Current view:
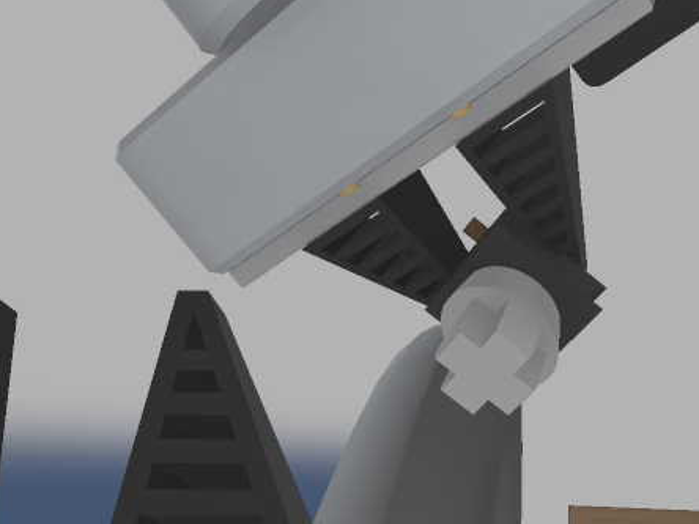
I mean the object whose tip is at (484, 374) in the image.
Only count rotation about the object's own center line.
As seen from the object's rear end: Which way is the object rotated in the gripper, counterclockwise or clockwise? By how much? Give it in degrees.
17° clockwise
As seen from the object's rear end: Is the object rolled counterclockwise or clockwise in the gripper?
clockwise
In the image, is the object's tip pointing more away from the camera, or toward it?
toward
